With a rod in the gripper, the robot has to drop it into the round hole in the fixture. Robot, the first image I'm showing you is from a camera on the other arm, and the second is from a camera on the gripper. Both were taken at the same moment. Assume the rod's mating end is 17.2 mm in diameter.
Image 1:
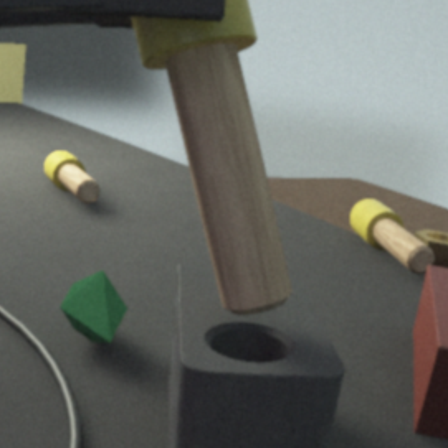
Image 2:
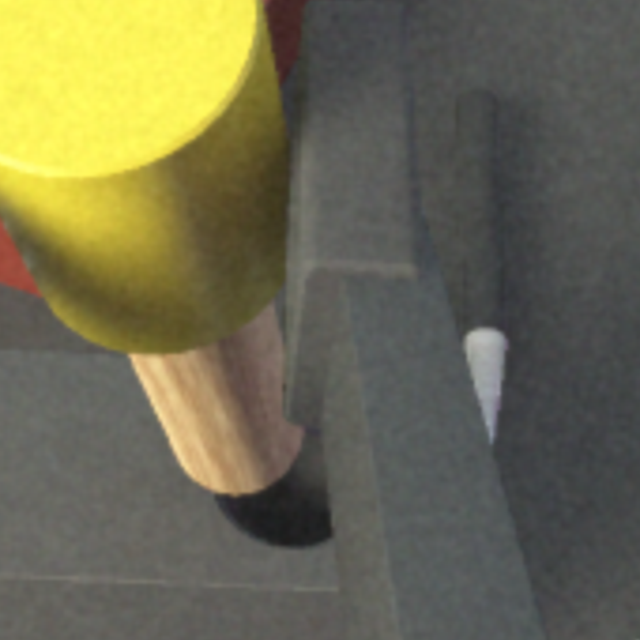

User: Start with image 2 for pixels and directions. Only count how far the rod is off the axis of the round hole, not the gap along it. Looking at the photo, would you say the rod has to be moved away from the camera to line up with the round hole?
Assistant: No
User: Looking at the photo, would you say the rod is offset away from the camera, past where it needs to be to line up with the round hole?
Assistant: Yes
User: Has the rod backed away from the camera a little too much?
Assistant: Yes
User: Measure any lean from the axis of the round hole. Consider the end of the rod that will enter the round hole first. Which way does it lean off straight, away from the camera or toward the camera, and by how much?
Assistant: Away from the camera, 19°
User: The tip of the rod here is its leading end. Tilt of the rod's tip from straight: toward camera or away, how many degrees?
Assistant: Away, 19°
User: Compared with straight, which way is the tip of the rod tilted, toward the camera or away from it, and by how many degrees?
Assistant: Away from the camera, 19°
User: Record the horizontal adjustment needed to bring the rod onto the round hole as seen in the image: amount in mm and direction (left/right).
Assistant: 7.5 mm right
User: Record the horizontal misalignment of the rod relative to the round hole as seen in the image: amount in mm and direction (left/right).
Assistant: 7.5 mm left
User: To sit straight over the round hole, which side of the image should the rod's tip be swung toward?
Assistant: Left
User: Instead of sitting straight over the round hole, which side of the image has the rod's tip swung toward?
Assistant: Right
